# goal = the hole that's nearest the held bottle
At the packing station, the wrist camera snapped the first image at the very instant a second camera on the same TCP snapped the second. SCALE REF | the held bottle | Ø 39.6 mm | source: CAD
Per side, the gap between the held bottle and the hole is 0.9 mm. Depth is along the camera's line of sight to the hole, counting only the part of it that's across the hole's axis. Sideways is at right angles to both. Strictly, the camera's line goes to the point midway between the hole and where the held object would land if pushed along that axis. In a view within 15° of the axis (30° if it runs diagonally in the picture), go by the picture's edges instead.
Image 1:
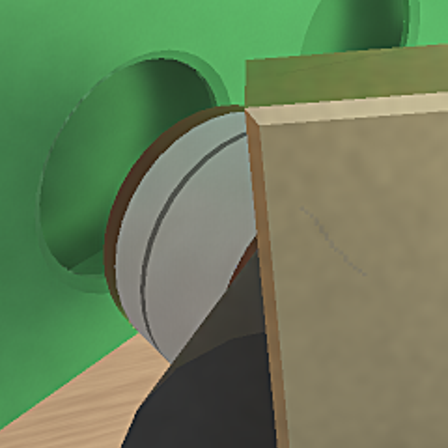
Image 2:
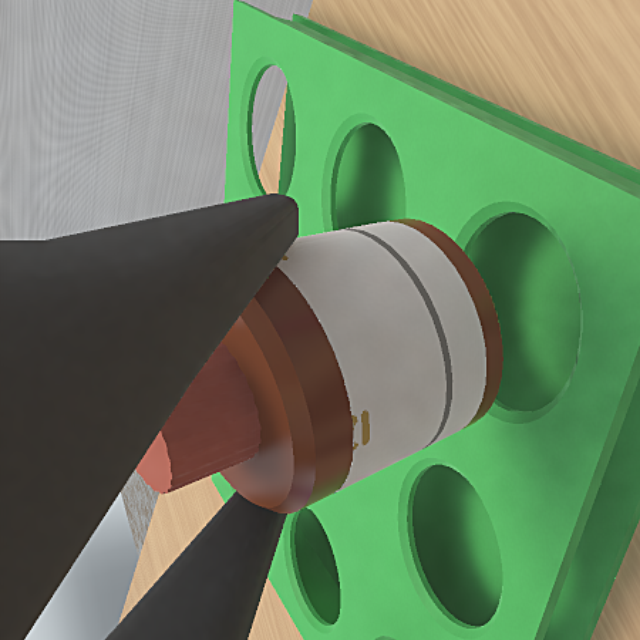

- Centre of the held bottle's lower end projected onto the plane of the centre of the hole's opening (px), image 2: (509, 318)
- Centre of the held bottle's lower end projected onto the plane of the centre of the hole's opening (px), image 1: (136, 176)
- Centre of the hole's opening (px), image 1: (143, 172)
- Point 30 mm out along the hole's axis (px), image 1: (268, 244)
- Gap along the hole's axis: 18.2 mm
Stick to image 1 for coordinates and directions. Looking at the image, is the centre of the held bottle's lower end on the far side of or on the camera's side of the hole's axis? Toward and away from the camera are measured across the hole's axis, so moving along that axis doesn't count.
Camera's side
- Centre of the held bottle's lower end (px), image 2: (433, 324)
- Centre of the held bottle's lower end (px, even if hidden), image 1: (207, 219)
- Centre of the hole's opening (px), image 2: (504, 315)
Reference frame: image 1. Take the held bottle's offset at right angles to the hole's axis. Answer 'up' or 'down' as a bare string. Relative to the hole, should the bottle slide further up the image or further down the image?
up
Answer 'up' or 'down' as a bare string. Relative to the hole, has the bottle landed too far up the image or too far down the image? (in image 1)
down
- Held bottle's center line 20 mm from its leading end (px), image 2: (340, 356)
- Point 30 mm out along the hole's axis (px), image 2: (370, 325)
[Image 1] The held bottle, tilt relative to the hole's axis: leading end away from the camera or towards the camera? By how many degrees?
12.2° away
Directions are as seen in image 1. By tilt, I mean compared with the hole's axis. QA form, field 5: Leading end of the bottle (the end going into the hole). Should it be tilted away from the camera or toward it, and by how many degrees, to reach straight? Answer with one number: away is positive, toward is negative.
-12.2°
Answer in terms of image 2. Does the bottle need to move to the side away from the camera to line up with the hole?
Yes
